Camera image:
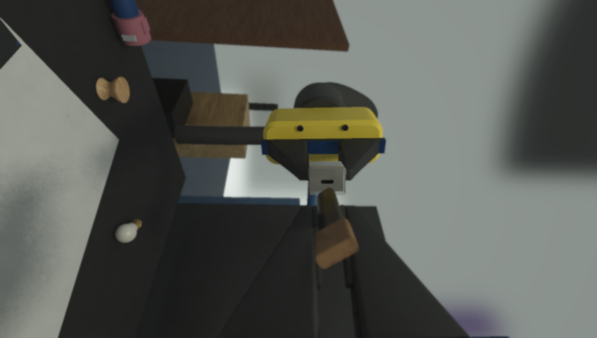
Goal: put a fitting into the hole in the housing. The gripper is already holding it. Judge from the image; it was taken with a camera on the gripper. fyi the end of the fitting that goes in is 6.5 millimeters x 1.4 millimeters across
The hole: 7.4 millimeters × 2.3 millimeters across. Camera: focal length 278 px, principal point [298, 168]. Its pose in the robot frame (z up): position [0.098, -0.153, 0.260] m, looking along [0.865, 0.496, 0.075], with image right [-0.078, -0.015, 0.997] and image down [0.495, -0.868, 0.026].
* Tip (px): [324, 191]
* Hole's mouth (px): [327, 181]
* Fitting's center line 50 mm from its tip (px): [333, 233]
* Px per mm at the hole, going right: 1.8
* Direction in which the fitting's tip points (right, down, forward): [0.04, -0.18, 0.98]
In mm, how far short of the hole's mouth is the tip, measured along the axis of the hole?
Can't tell exactly from nearly end-on: probably 11 to 28 mm. A look from the side would help.
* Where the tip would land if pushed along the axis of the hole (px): [322, 180]
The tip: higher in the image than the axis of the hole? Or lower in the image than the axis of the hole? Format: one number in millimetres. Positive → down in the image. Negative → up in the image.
-0.9
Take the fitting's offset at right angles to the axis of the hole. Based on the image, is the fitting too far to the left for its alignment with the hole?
Yes
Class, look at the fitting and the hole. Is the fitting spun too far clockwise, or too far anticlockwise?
anticlockwise
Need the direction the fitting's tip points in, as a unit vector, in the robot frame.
[0.76, 0.64, 0.11]
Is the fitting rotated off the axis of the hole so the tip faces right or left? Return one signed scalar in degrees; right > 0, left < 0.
0
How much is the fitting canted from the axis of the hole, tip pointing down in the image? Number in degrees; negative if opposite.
0
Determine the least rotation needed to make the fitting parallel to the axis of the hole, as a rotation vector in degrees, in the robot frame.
[0, 0, 0]
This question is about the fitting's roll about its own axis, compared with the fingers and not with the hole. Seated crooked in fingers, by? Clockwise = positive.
-31°
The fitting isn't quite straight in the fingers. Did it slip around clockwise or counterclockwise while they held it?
It slipped around counterclockwise, 31 degrees.
